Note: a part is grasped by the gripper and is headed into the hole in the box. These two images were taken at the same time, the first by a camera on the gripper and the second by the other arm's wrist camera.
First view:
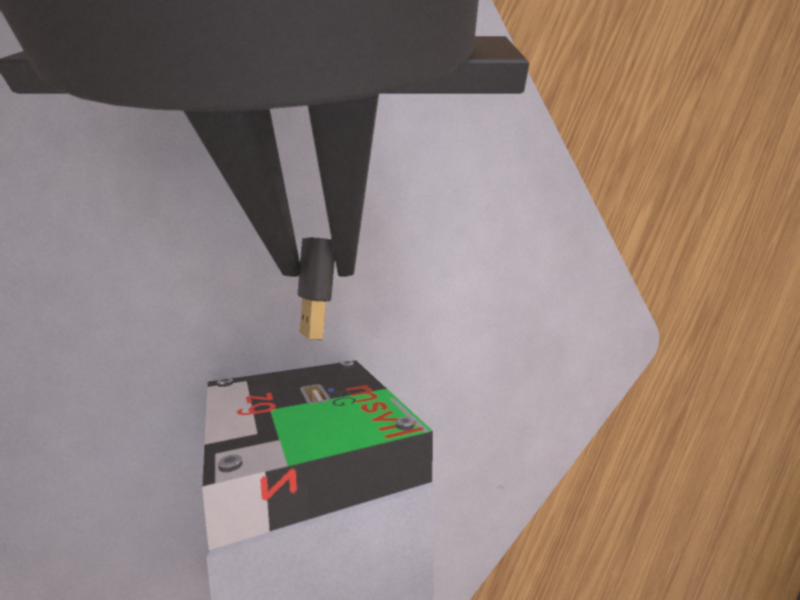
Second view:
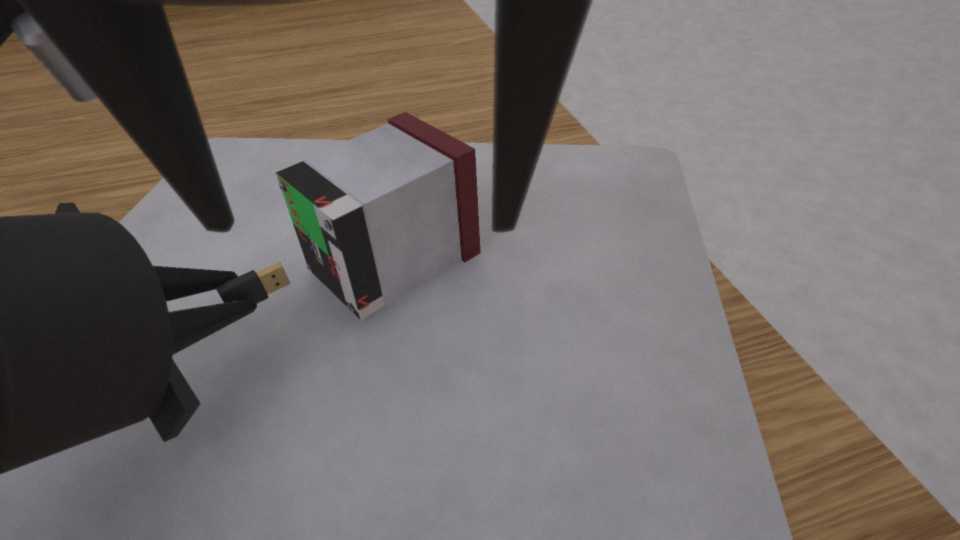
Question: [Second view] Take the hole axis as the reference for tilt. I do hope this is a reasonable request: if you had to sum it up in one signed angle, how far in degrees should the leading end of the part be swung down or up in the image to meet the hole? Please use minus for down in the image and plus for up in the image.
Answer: +2.4°

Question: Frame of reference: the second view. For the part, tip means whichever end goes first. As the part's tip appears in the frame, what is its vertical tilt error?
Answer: Tip tilted down

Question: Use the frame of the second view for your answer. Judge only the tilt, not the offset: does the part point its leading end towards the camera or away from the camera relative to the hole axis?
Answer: towards

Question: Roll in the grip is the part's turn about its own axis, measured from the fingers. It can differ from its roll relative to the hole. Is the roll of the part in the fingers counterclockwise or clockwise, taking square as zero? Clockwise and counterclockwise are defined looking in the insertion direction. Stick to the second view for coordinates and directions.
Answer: counterclockwise

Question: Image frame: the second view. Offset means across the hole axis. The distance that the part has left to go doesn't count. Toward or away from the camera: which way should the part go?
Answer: Toward the camera
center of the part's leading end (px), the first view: (310, 336)
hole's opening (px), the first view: (314, 393)
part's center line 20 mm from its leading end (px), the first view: (315, 273)
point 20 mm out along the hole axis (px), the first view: (312, 333)
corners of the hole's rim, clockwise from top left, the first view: (302, 388), (317, 385), (327, 399), (311, 402)
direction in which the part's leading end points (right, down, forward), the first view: [-0.10, 0.99, 0.08]
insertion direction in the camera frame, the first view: [0.00, 0.98, 0.18]
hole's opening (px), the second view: (317, 252)
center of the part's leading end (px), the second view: (285, 272)
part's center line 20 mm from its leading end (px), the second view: (245, 291)
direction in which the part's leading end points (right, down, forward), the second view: [0.82, -0.44, 0.36]
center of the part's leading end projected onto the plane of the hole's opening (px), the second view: (318, 255)
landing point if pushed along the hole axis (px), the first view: (313, 391)
